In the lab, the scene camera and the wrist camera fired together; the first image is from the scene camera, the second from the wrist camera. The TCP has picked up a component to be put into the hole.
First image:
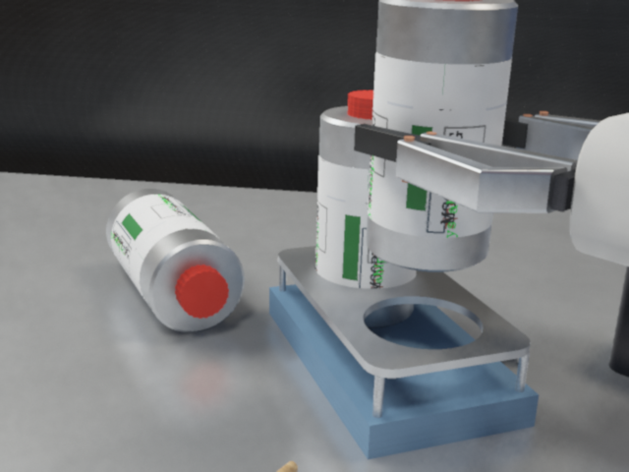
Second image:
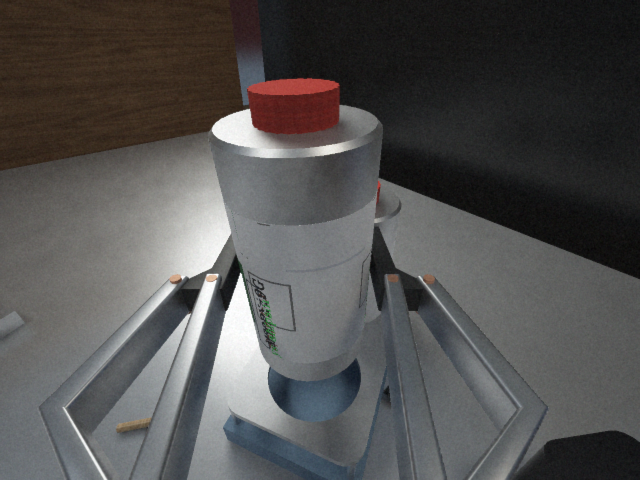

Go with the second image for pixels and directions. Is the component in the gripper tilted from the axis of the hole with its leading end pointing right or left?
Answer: Right
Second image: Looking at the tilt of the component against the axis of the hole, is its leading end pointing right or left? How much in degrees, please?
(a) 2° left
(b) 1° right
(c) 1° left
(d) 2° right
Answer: d
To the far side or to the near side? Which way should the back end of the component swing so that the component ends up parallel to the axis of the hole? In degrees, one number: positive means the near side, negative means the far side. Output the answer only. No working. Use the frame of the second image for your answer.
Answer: -1
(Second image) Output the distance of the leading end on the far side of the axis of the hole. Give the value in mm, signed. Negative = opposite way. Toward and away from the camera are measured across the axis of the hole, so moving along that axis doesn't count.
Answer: 0.2
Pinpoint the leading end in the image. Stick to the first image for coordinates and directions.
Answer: [426, 248]
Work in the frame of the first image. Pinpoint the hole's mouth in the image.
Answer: [422, 321]
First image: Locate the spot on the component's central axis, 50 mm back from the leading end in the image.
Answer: [434, 158]
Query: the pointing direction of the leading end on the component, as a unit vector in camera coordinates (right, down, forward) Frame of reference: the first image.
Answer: [-0.03, 0.93, 0.37]
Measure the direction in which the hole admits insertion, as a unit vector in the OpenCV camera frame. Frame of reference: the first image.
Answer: [-0.03, 0.94, 0.34]
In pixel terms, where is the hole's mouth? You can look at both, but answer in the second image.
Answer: [314, 372]
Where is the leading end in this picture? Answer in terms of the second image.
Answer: [311, 332]
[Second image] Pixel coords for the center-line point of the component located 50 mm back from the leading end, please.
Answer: [306, 274]
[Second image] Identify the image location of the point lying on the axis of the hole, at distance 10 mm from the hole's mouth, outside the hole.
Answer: [314, 364]
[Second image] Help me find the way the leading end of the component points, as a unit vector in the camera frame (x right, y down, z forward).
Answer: [0.03, 0.81, 0.59]
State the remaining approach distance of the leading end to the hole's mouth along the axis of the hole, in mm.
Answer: 43.9 mm
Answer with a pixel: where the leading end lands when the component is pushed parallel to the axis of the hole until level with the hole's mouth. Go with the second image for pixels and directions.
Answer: [312, 372]
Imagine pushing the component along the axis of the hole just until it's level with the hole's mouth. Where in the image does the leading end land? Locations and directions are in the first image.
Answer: [420, 321]
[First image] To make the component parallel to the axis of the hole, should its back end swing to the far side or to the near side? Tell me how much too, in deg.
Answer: Far side, 2°
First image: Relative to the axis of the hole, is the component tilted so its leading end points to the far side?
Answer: Yes
